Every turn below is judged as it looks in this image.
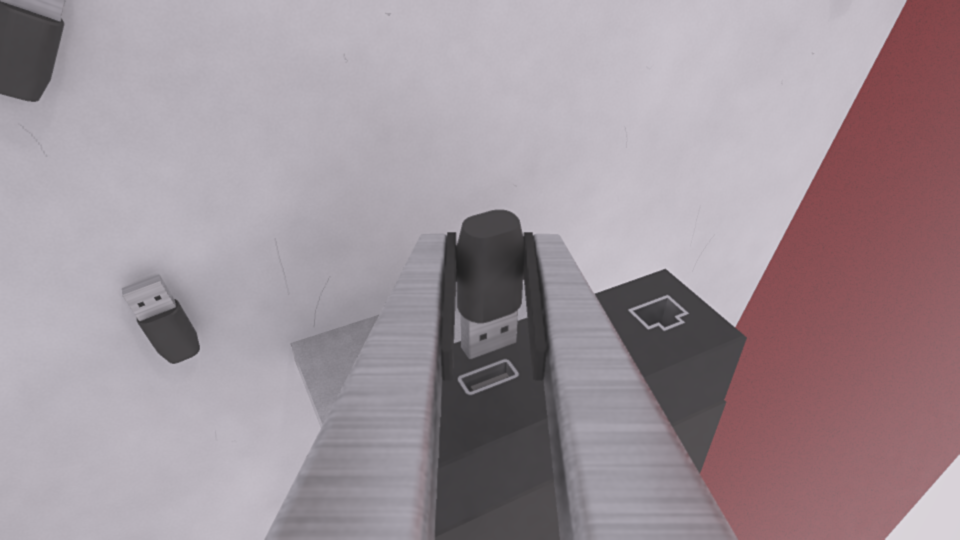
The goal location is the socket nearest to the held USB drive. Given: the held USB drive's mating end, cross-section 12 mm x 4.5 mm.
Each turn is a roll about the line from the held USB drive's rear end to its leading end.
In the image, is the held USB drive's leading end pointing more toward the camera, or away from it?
away
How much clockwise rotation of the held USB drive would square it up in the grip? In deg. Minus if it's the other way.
27
